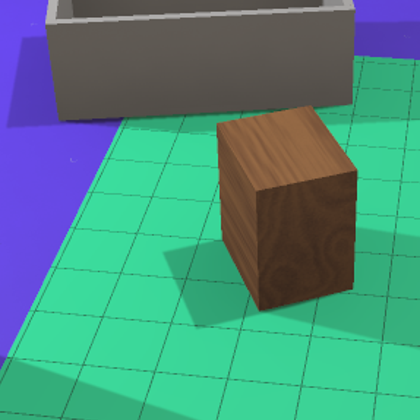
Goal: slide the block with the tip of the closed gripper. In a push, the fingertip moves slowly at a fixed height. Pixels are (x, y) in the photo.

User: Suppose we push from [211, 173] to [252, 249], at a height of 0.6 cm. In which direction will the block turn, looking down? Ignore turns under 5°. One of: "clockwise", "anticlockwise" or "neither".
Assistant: anticlockwise

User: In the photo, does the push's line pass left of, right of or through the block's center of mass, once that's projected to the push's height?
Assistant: Left of it

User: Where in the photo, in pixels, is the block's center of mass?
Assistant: [285, 206]
